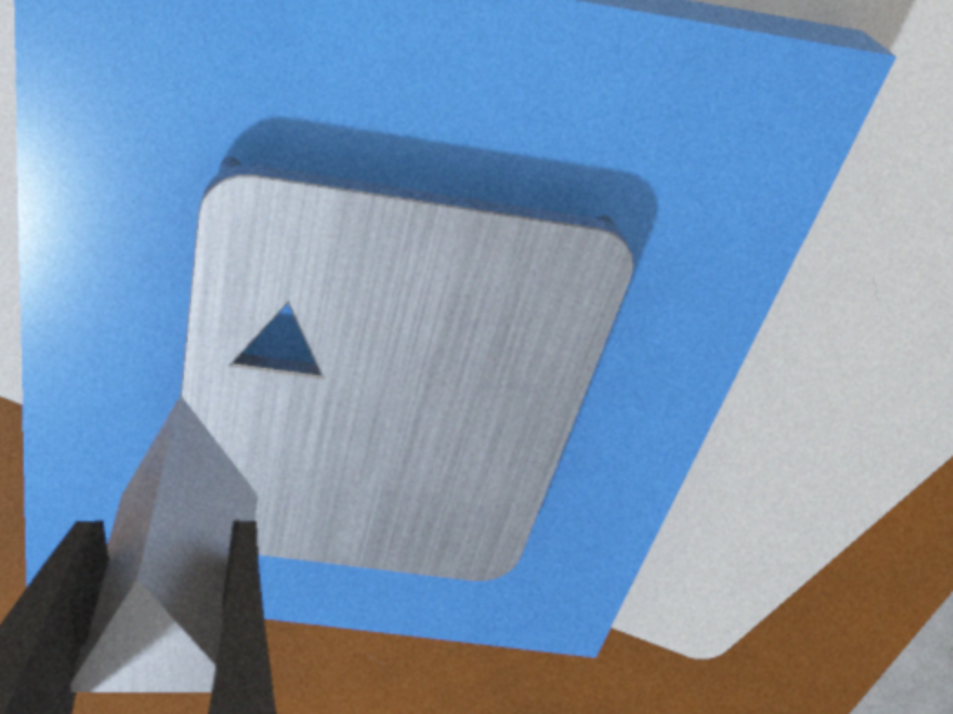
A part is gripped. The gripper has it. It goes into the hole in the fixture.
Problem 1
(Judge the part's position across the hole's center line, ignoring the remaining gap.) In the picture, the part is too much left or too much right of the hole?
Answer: Too much left
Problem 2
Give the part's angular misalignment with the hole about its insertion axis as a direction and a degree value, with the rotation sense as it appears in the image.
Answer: anticlockwise 9 deg
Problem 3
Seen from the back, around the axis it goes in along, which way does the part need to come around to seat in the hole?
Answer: Clockwise
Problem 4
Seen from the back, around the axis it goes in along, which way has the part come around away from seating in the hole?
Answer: Counterclockwise
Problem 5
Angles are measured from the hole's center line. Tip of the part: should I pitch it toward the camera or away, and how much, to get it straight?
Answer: Toward, 5°
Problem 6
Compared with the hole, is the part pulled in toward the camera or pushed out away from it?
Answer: Pulled in
